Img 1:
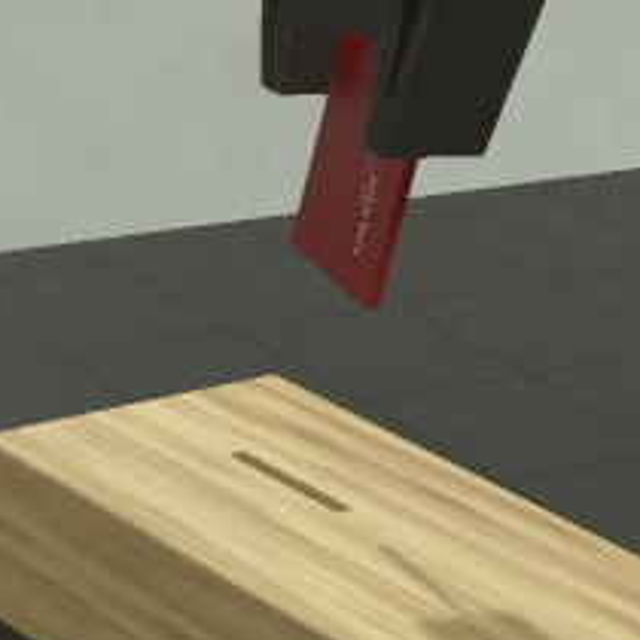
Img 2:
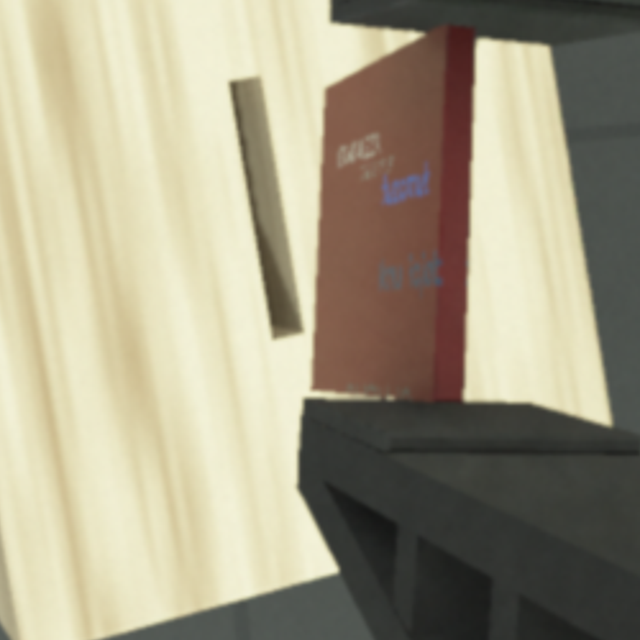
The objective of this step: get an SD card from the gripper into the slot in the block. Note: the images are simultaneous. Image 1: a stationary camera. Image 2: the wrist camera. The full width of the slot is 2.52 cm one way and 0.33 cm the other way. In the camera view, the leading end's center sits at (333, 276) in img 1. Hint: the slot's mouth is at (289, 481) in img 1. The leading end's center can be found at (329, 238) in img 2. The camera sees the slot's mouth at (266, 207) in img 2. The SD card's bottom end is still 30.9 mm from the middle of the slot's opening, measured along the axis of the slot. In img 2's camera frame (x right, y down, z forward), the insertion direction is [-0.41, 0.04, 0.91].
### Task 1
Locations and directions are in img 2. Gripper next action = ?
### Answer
Tilt the SD card's tail end 5 degrees toward the bottom of the picture and 3 degrees further from the camera, pivoting on its leading end. Twist it 14 degrees anticlockwise, as seen from its tail end. Move the SD card 2.3 mm toward the top of the picture and 3.3 mm further from the camera. Then guide it straight in.

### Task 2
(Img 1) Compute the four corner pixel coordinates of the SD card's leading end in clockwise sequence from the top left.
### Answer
(290, 243), (302, 243), (378, 310), (365, 310)

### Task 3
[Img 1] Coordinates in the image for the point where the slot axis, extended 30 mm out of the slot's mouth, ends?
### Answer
(320, 288)

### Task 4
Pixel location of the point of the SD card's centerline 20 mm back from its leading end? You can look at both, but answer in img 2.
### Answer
(401, 222)

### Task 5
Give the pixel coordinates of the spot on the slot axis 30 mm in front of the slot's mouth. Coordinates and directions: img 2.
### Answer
(367, 211)

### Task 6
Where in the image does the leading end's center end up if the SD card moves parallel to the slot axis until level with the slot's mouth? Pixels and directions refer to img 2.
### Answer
(230, 229)

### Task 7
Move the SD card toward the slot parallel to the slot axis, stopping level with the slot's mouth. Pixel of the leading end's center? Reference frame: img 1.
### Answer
(301, 473)
